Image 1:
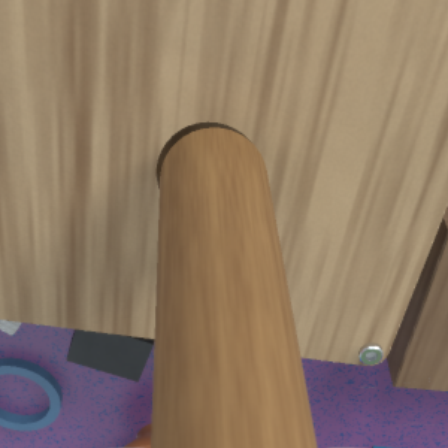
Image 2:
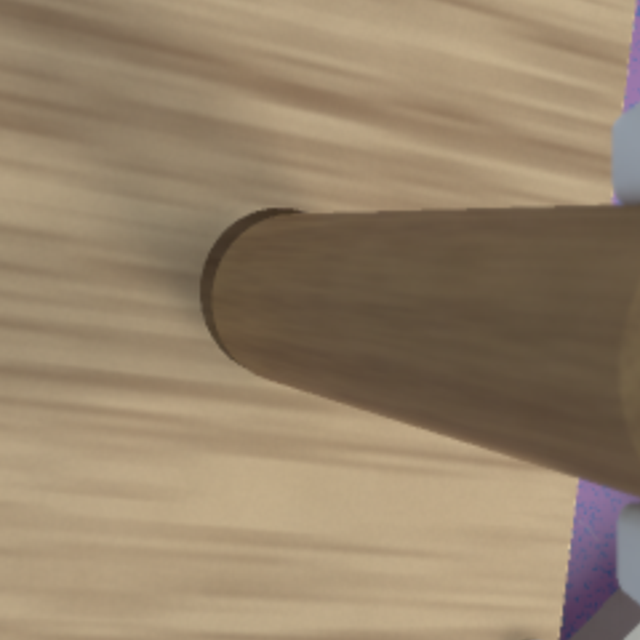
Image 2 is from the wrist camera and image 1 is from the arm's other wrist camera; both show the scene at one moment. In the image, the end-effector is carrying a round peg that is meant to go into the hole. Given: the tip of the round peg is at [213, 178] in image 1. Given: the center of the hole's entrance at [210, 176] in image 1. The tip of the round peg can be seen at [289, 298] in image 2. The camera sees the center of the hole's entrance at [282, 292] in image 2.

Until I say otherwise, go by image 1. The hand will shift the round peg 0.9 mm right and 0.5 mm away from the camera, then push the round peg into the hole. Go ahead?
Not yet. That move goes the wrong way. Tilt the round peg's back end 3° left, pivoting on its tip. Move the round peg 0.9 mm left and 0.5 mm away from the camera. Then guide it straight in.
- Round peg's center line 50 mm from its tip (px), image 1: [222, 304]
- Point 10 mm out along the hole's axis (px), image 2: [306, 291]
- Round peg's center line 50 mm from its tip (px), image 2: [443, 319]
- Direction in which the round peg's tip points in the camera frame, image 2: [-0.42, -0.04, 0.91]
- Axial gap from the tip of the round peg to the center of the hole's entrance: 1.7 mm
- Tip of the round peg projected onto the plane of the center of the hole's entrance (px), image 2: [285, 298]
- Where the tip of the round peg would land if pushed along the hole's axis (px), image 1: [213, 174]
